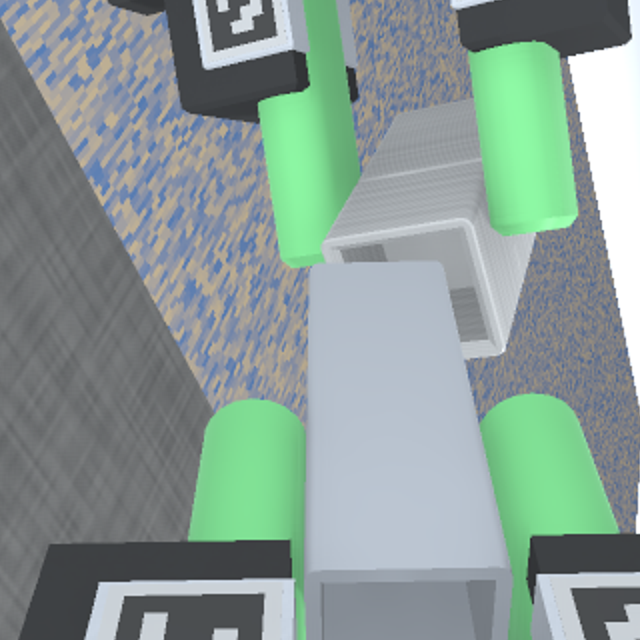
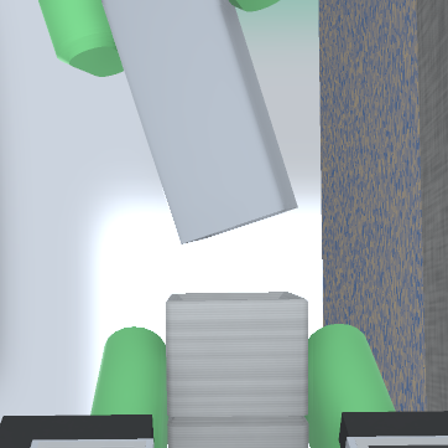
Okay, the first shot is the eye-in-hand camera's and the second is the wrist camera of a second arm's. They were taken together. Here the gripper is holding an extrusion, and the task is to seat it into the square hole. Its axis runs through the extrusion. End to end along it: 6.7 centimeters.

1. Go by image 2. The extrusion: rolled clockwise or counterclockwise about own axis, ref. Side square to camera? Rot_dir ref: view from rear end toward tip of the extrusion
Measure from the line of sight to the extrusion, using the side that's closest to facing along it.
clockwise
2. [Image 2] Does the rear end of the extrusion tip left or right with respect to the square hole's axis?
left
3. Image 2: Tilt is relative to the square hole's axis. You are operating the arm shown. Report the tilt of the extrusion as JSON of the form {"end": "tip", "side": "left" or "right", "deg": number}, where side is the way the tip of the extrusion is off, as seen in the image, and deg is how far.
{"end": "tip", "side": "right", "deg": 17}
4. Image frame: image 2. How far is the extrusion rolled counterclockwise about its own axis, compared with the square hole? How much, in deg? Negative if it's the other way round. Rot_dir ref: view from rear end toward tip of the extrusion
-16
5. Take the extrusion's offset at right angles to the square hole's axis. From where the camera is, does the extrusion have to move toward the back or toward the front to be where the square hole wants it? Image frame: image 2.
back
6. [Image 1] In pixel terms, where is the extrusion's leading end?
[376, 321]
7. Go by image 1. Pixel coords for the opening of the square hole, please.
[412, 299]
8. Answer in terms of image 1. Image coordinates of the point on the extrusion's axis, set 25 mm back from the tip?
[384, 411]
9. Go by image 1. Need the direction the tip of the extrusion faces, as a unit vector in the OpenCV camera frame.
[0.00, -0.53, 0.85]
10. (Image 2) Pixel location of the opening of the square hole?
[233, 295]
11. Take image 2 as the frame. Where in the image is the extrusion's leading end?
[241, 225]
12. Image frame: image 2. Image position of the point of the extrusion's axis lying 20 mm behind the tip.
[209, 123]
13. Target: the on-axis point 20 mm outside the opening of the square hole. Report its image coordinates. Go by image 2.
[231, 194]
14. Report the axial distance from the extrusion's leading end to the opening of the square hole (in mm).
14
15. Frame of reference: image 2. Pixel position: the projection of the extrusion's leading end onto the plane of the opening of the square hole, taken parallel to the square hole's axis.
[242, 297]
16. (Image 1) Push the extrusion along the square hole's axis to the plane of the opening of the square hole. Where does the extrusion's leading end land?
[396, 276]
